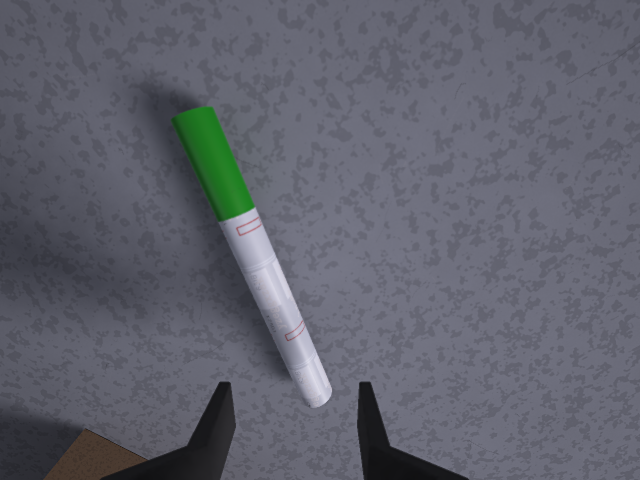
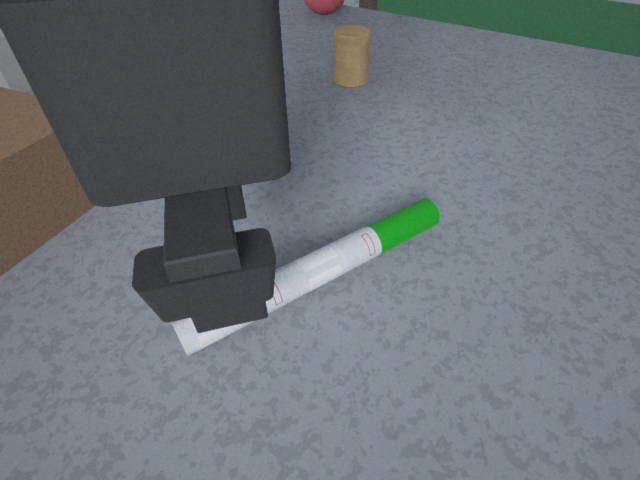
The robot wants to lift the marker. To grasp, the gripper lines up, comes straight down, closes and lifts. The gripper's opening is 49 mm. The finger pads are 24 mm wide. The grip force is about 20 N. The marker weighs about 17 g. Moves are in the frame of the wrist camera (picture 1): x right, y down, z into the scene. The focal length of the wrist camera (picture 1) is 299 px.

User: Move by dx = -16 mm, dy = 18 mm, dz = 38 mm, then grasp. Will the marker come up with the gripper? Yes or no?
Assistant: No

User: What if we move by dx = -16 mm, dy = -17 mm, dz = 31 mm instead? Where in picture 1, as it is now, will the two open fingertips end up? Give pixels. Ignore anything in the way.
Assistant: (219, 337) and (318, 337)

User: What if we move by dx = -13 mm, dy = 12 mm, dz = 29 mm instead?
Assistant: (224, 396) and (323, 396)

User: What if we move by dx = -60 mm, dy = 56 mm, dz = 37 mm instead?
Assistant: (137, 473) and (232, 473)
